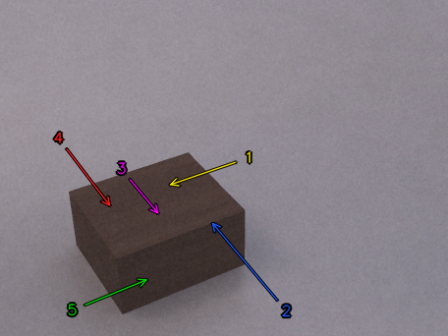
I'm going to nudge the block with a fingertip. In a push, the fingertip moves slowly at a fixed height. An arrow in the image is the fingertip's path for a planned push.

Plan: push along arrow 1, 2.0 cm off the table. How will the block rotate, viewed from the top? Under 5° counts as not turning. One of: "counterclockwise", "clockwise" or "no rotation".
counterclockwise
